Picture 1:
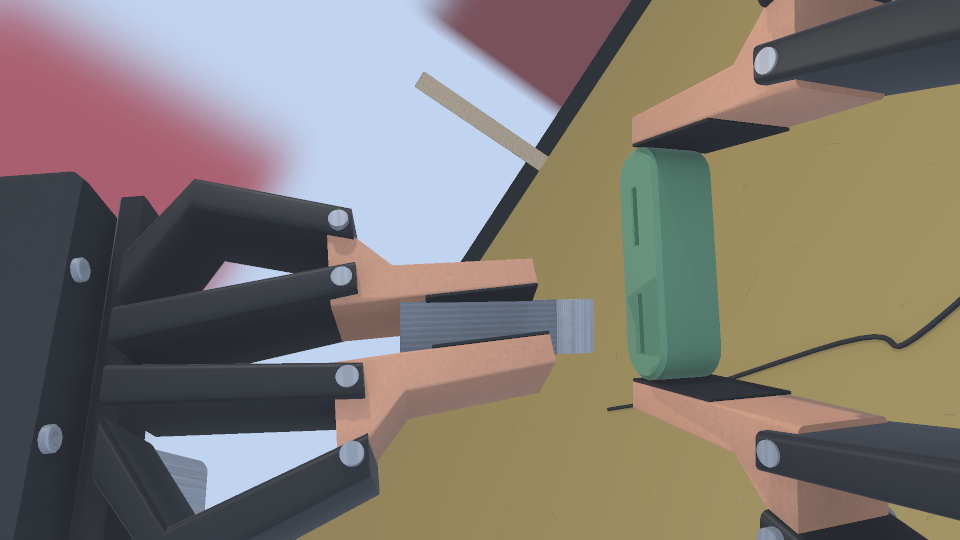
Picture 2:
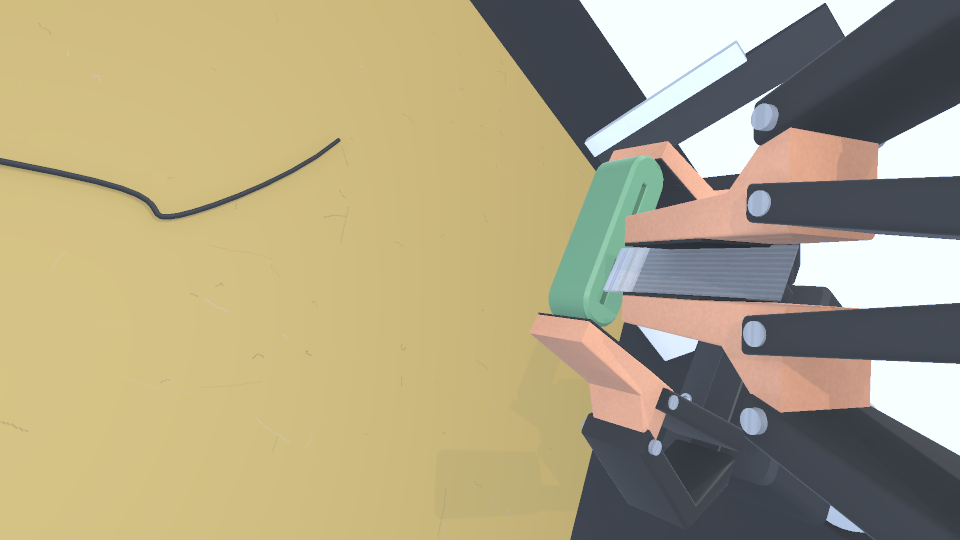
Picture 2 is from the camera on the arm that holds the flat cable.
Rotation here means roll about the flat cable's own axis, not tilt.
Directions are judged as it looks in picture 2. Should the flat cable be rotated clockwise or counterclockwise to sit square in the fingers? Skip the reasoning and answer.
counterclockwise
